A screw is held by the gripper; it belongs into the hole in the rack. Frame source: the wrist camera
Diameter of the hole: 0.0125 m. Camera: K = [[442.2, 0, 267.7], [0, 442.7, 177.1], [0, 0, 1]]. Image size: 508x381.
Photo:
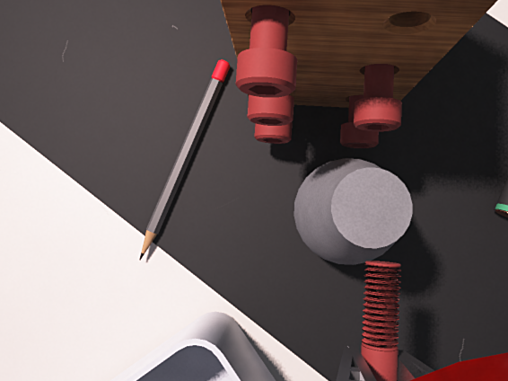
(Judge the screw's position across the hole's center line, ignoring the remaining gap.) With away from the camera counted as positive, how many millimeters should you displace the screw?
-17 mm
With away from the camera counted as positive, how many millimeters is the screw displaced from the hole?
17 mm
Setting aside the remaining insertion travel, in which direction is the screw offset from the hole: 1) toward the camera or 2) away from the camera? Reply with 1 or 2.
2
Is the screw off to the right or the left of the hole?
It's off to the left.
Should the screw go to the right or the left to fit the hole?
It should go to the right.
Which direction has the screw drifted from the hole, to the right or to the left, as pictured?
It has drifted to the left.
